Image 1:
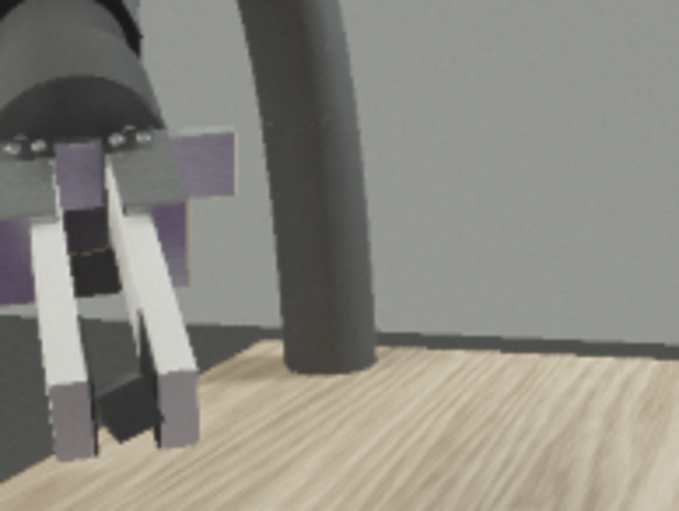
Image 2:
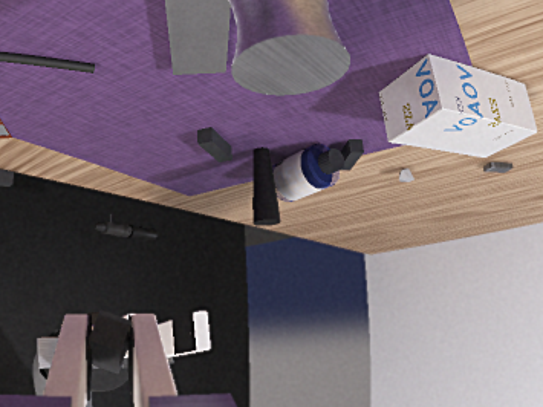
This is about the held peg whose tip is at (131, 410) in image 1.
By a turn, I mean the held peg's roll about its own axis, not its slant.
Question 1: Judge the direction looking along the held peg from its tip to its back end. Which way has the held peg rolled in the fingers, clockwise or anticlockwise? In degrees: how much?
anticlockwise, 20°
